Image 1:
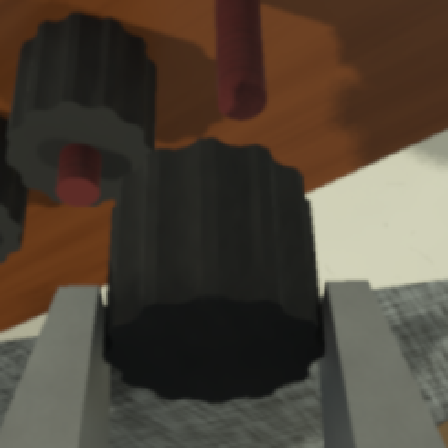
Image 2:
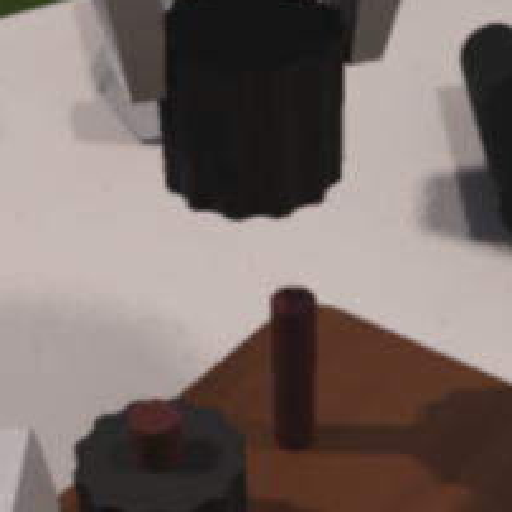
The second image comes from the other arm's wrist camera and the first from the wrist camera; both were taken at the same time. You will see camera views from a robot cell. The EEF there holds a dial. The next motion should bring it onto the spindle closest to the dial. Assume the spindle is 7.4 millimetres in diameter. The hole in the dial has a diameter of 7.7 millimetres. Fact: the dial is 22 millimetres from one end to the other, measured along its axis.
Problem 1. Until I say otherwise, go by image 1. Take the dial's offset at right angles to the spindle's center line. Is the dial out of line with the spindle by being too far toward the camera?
Yes

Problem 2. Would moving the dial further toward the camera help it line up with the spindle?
No
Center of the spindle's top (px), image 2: [293, 299]
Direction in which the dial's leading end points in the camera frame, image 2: [0.02, 0.68, 0.73]
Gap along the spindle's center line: 22.7 mm
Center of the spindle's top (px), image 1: [242, 101]
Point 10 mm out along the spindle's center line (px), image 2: [292, 247]
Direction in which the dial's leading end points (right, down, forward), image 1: [0.00, -0.86, 0.51]
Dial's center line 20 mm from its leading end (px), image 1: [213, 339]
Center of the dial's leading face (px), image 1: [210, 209]
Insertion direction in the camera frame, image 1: [0.00, -0.86, 0.51]
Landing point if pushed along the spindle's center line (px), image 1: [208, 88]
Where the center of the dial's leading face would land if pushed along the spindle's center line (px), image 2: [257, 296]
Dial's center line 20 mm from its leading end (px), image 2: [248, 40]
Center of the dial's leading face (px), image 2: [253, 171]
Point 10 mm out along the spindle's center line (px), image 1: [244, 151]

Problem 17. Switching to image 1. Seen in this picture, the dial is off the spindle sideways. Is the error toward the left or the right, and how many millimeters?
Toward the left, 5.0 mm

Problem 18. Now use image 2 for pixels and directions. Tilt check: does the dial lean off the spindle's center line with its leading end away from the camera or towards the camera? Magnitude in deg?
0°
